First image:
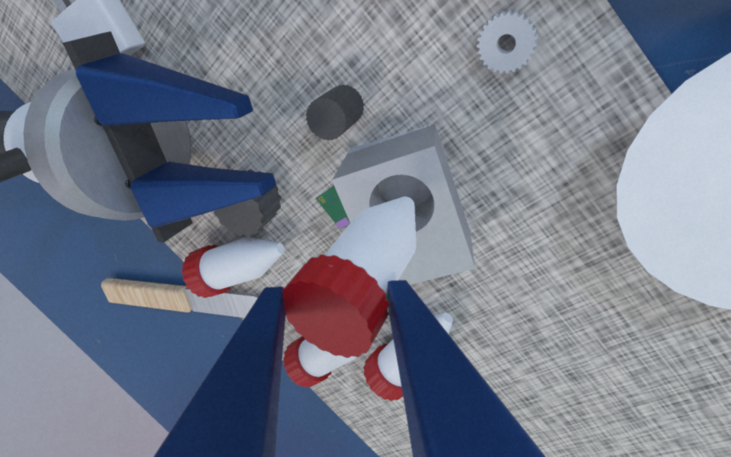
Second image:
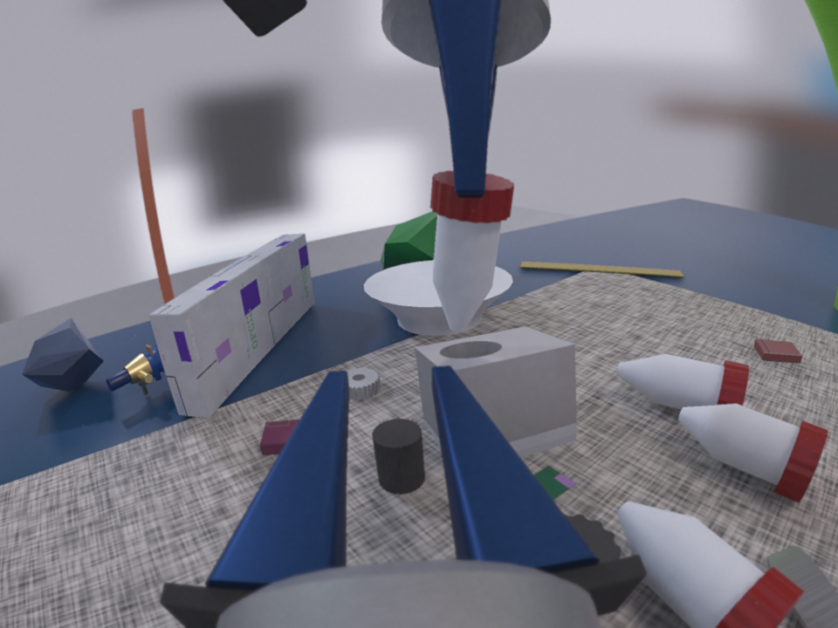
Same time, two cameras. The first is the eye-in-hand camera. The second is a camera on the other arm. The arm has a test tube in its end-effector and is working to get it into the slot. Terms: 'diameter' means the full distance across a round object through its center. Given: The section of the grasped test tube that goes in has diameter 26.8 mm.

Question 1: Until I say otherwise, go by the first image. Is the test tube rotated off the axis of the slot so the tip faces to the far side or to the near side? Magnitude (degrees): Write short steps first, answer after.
Tip at [406, 203]
50 mm back along its center line: [353, 279]
If it were straight, that would be at [397, 262]
The difference has a component of 29.8 px to the far side
At about 2.51 px/mm, that's 29.8 / 2.51 = 11.9 mm
Its rear end leans asin(11.9 / 50) = 14° that way, so its tip points to the near side
Answer: 14° to the near side

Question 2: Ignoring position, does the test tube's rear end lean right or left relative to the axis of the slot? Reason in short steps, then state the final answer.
Tip at [406, 203]
50 mm back along its center line: [353, 279]
If it were straight, that would be at [397, 262]
The difference has a component of 41.8 px left
At about 2.95 px/mm, that's 41.8 / 2.95 = 14.2 mm
Its rear end leans asin(14.2 / 50) = 16° that way, so its tip points right
Answer: left

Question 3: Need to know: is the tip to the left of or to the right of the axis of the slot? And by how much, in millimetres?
2.2 mm right

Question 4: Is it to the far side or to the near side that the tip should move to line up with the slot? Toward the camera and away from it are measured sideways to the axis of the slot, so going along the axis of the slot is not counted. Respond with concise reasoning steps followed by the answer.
The first image: tip at [406, 203], slot at [401, 205]
The second image: tip at [457, 328], slot at [470, 349]
Let g be the gap along the axis, d the offset away from the first image's camera, and s the offset to the right in the first image
s ≈ 2.2 mm
In the first image it looks -1.3 mm out along the axis: 0.4 g + 0.92 d - 0.01 s = -1.3
In the second image it looks 10.4 mm out along the axis: 0.96 g - 0.04 d + 0.26 s = 10.4
Solving: g = 10.0 mm, d = -5.7 mm
Answer: far side
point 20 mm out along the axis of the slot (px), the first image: [398, 224]
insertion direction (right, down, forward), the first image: [0.14, -0.44, 0.89]
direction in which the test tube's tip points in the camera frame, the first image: [0.43, -0.57, 0.70]
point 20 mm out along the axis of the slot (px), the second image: [466, 307]
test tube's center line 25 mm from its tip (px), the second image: [462, 279]
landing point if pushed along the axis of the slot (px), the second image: [459, 348]
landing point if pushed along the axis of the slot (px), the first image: [408, 194]

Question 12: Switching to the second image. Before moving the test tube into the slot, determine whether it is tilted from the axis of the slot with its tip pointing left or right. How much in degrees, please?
11° left

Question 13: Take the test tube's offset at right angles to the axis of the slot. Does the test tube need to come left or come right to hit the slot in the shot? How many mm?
Right, 5.3 mm

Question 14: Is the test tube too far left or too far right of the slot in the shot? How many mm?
Left, 5.3 mm
